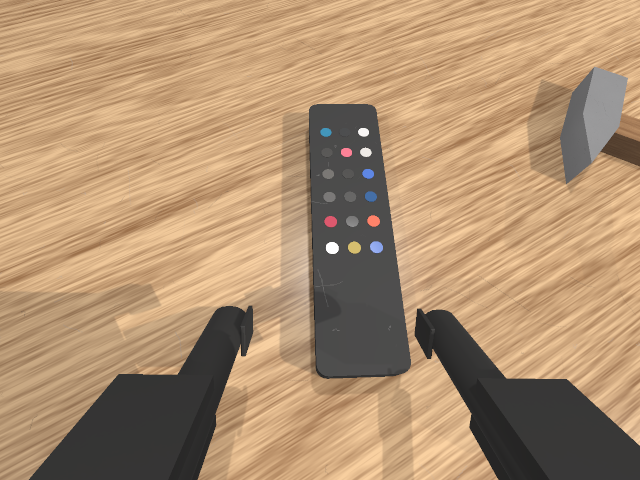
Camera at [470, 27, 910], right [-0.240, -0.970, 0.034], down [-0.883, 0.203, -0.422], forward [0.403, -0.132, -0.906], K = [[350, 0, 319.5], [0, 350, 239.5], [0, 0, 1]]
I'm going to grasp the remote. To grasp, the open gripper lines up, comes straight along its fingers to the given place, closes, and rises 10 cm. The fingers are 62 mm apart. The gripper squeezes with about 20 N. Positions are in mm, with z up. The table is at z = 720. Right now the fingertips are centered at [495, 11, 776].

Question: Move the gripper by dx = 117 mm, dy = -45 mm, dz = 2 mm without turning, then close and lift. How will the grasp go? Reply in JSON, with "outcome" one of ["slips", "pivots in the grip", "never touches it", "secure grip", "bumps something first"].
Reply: {"outcome": "never touches it"}

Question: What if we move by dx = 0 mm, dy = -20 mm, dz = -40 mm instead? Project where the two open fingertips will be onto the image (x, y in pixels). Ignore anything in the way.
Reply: [305, 327] and [430, 329]

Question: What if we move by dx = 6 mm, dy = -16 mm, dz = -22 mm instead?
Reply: [293, 307] and [431, 310]
